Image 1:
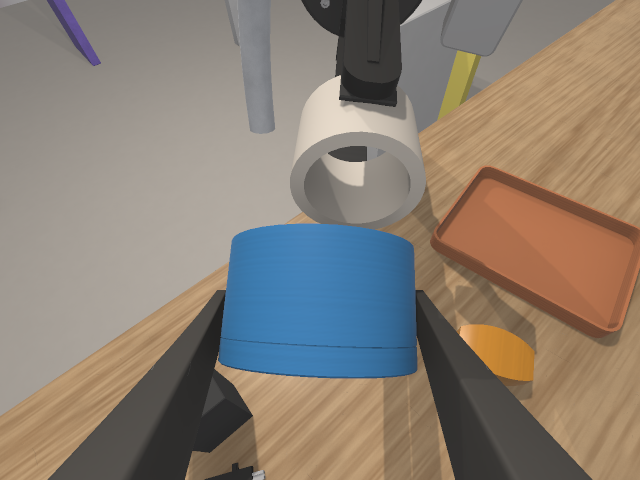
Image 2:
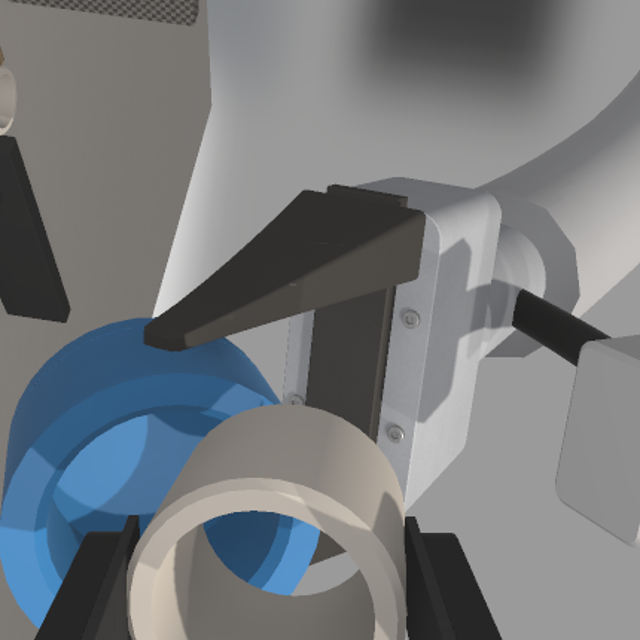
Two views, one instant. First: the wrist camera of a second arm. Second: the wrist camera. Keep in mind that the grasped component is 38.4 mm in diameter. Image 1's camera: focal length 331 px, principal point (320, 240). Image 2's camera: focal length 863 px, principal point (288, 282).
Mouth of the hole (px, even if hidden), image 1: (322, 250)
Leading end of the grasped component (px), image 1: (356, 189)
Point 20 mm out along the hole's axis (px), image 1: (324, 193)
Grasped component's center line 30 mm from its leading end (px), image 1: (356, 127)
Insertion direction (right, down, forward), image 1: [-0.04, 0.97, -0.25]
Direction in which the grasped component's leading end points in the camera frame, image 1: [-0.07, 0.80, -0.60]
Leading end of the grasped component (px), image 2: (289, 513)
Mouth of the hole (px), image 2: (169, 526)
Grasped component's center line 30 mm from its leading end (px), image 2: (261, 615)
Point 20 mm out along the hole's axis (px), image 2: (185, 590)
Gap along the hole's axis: 14.2 mm
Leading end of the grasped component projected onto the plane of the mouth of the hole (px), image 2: (268, 475)
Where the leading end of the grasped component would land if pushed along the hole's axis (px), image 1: (355, 237)
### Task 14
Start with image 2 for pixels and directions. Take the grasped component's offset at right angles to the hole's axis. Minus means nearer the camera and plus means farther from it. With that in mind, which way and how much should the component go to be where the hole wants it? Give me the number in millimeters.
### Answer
+1.5 mm
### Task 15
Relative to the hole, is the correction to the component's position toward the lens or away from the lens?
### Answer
Away from the lens
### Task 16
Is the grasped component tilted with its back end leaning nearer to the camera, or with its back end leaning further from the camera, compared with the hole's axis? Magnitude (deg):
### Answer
Nearer, 10 degrees
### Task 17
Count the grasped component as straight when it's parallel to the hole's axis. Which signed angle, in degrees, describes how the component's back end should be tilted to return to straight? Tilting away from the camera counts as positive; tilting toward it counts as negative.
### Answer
+10°
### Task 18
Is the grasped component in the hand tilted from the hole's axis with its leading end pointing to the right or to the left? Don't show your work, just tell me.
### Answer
Right
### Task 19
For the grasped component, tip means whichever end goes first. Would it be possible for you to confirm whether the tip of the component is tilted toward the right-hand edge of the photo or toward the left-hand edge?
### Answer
It is tilted toward the right-hand edge.
